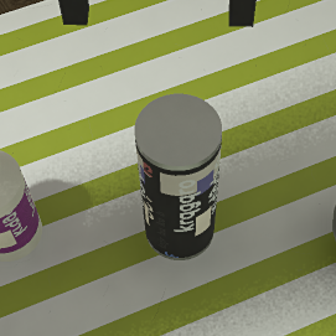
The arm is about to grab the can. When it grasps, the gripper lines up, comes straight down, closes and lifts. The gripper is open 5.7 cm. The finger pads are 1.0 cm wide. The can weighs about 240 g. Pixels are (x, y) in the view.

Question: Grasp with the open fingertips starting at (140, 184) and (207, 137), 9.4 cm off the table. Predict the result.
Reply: It's held firmly, and lifts cleanly.
